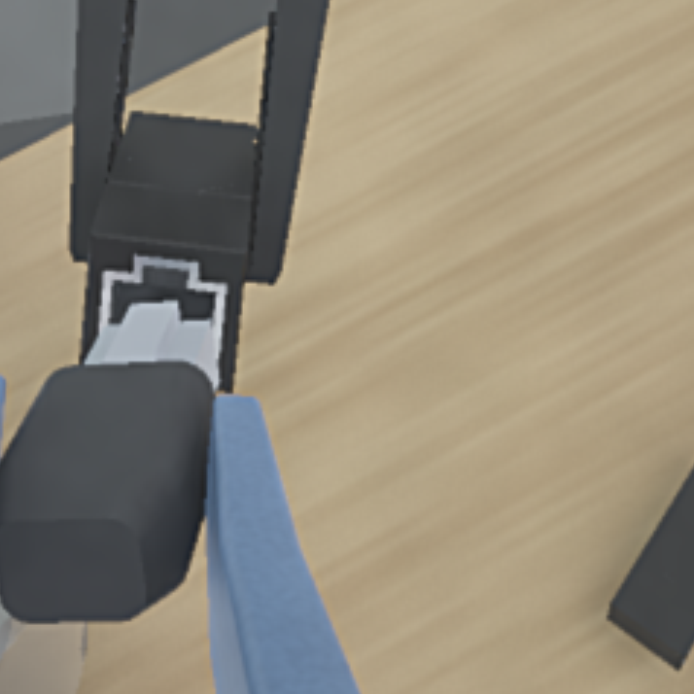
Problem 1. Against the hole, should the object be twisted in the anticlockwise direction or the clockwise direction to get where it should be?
clockwise
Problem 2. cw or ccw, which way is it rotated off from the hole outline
ccw
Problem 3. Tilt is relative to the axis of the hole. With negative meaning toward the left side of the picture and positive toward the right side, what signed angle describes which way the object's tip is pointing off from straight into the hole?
+6°
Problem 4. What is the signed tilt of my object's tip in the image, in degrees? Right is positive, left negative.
6°
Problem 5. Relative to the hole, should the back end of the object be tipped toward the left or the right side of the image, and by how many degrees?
Toward the right side, 6 degrees
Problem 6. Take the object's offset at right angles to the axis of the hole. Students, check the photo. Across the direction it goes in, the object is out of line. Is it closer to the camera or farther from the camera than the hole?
Closer
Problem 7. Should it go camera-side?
No.
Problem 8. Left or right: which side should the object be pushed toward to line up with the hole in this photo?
left
